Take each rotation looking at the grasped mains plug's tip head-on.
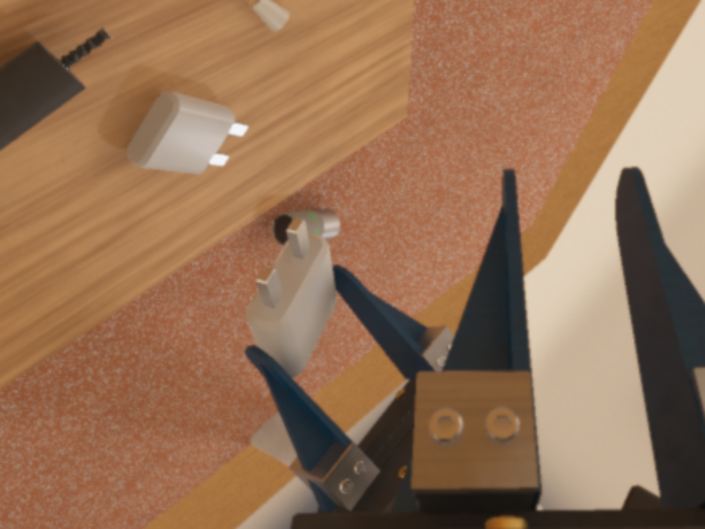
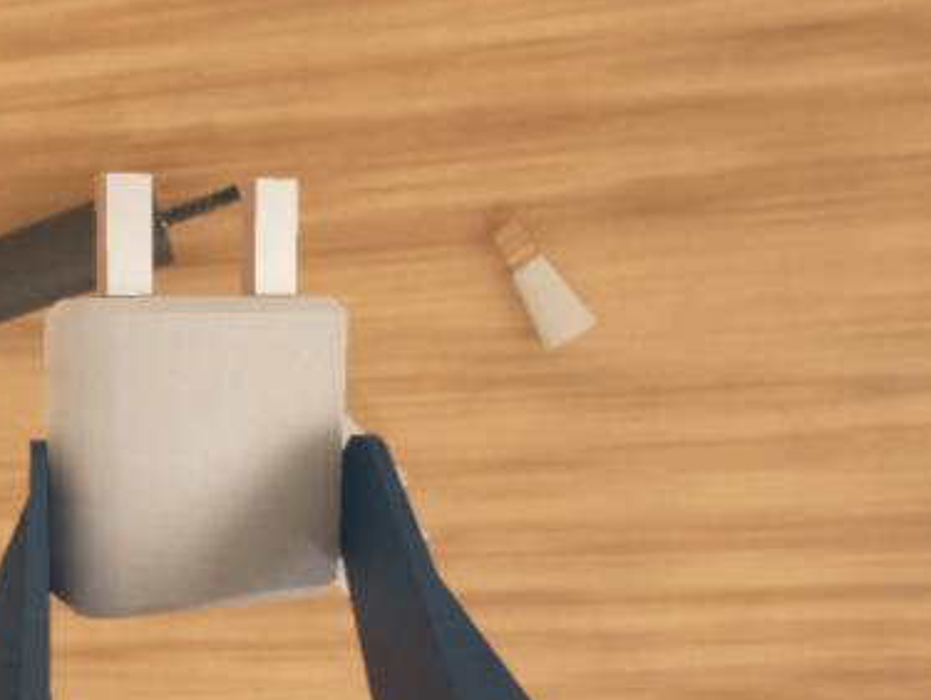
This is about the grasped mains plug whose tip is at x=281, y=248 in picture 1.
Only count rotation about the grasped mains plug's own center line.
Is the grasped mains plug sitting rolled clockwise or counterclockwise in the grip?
counterclockwise
